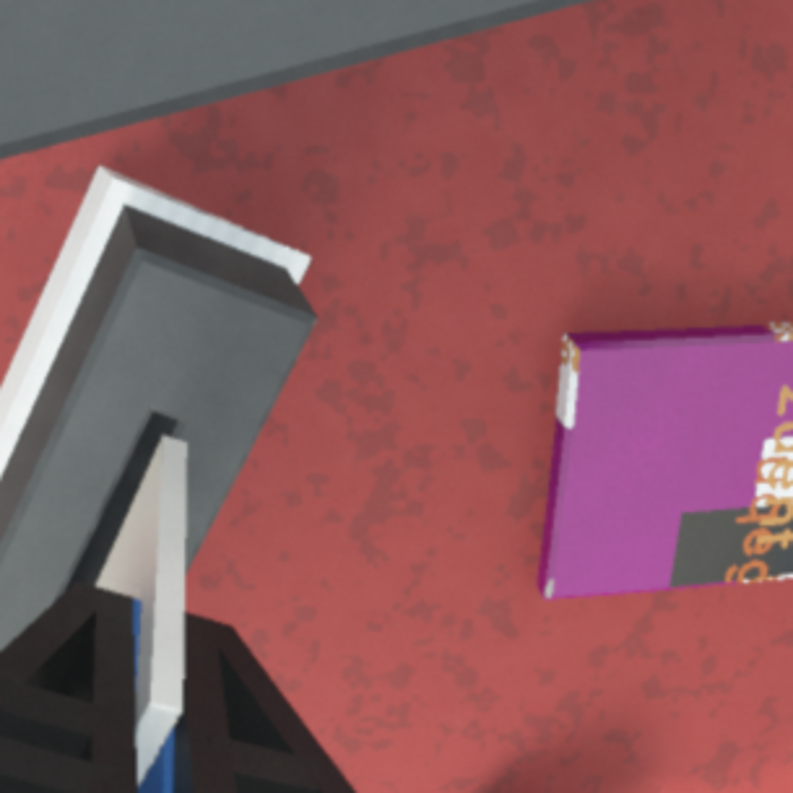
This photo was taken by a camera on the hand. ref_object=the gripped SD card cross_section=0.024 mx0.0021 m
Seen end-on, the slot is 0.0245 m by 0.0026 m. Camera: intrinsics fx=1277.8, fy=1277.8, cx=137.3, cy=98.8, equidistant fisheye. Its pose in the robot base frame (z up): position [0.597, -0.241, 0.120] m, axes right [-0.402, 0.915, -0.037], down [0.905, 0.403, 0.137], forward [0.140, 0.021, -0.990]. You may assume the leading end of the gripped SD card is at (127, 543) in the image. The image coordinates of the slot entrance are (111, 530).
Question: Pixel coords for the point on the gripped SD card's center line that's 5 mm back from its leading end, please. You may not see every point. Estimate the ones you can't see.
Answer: (124, 578)
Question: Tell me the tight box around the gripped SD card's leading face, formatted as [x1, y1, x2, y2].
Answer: [74, 434, 186, 638]
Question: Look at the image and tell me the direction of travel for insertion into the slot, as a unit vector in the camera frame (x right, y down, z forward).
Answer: [-0.09, -0.19, 0.98]
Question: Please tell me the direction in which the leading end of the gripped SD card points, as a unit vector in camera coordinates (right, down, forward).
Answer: [0.04, -0.30, 0.95]
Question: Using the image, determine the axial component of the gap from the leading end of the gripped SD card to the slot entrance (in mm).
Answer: 3.0 mm
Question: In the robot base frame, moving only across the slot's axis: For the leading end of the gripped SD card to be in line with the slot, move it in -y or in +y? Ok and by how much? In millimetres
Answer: -y, 0.9 mm
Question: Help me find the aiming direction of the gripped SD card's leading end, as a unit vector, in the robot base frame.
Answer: [-0.16, -0.06, -0.99]
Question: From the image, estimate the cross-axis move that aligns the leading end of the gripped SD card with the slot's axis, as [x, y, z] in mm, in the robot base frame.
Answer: [0.9, -0.9, 0.1]
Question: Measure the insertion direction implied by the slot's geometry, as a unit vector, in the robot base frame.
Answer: [0.00, -0.14, -0.99]
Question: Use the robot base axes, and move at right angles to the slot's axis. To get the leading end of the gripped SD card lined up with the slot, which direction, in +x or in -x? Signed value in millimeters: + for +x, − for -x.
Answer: 0.9
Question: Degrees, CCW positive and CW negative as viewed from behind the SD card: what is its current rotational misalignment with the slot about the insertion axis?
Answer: 5°
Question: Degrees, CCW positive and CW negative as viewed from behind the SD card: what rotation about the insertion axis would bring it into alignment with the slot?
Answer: -5°
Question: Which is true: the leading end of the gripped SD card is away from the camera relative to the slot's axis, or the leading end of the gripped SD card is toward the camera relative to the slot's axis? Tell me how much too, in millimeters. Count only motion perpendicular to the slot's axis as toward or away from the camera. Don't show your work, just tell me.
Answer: Toward, 0.3 mm
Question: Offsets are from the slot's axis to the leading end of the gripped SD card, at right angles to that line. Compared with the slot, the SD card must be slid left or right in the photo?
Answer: Left
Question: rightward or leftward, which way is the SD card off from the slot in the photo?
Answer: rightward
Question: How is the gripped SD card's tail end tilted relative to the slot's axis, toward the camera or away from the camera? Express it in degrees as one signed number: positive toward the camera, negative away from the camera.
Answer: -6
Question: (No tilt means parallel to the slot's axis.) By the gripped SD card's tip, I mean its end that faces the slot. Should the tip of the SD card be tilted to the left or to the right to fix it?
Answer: The tip should be tilted to the left.
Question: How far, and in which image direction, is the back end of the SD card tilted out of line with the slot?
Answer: 8° to the left
